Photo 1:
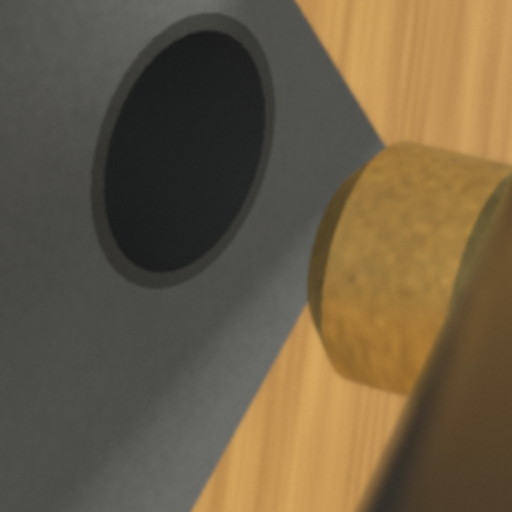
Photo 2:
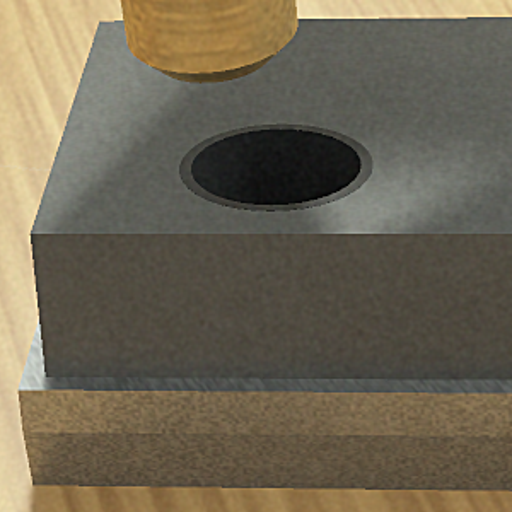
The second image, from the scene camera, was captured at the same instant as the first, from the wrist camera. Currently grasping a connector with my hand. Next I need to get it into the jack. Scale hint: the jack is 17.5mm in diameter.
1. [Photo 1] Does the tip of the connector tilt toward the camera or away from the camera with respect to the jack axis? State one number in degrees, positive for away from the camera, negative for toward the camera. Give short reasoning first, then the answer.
If it were straight, the connector would be seen about 60° from end-on
It's seen about 65° from end-on
Its rear end leans 65 - 60 = 5° away from the camera, so its tip points toward the camera
=> -5
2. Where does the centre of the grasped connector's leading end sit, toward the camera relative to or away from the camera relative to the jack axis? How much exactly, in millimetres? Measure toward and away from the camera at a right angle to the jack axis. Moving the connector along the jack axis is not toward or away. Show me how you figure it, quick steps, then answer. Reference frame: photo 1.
Photo 1: tip at [349, 253], jack at [188, 152]
Photo 2: tip at [214, 53], jack at [276, 166]
Let g be the gap along the axis, d the offset away from photo 1's camera, and s the offset downward in photo 1
s ≈ 3.1 mm
In photo 1 it looks 12.6 mm out along the axis: 0.81 g + 0.59 d - 0.01 s = 12.6
In photo 2 it looks -5.8 mm across the axis (right is positive): -0.96 d - 0.28 s = -5.8
Solving: g = 11.9 mm, d = 5.1 mm
=> Away, 5.1 mm
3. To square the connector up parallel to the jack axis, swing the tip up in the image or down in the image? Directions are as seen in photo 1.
Up
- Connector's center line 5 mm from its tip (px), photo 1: [414, 270]
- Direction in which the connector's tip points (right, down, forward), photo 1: [-0.90, -0.23, 0.36]
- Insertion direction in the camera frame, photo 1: [-0.85, -0.29, 0.44]
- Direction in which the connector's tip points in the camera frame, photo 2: [0.11, 0.77, 0.63]
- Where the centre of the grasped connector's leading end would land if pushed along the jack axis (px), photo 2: [219, 161]
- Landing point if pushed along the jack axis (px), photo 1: [214, 207]
